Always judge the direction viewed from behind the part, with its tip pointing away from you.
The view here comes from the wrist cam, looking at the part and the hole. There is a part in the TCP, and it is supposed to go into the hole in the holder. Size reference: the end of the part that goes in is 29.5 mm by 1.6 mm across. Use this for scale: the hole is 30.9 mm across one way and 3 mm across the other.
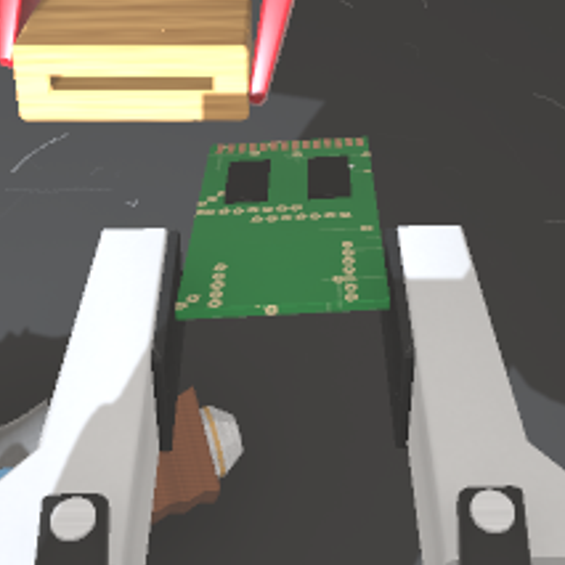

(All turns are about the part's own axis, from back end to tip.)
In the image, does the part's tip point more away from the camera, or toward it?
away

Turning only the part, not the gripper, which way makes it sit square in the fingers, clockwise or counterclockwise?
clockwise
